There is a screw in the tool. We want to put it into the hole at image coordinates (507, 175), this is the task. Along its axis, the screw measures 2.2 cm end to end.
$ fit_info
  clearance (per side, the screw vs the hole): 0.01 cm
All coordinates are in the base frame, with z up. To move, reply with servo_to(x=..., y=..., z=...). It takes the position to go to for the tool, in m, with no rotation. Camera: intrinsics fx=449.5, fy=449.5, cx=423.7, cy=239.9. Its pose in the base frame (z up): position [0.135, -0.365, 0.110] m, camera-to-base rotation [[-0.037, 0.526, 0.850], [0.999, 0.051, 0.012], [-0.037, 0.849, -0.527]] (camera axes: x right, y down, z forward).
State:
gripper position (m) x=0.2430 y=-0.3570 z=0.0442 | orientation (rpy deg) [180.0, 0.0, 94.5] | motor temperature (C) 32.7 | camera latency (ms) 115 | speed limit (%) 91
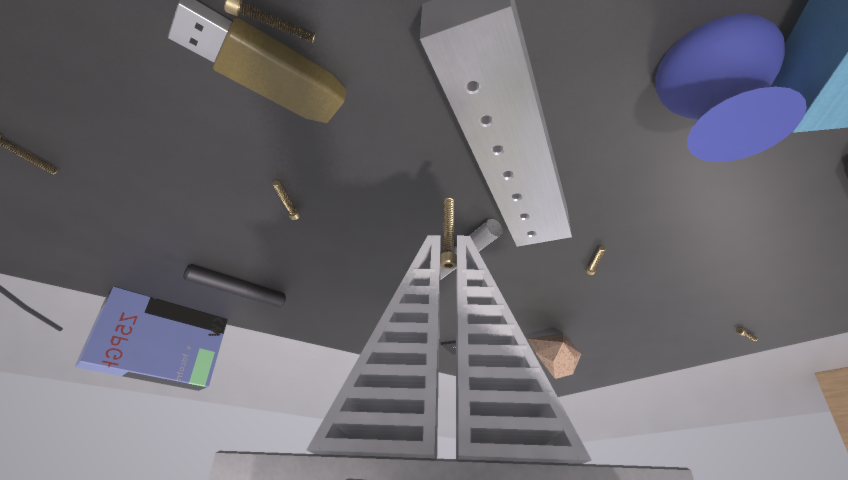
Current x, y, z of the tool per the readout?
x=0.2430 y=-0.3570 z=0.0442
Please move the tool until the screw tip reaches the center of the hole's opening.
servo_to(x=0.2474, y=-0.3378, z=0.0295)
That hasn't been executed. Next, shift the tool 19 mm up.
servo_to(x=0.2430, y=-0.3570, z=0.0632)
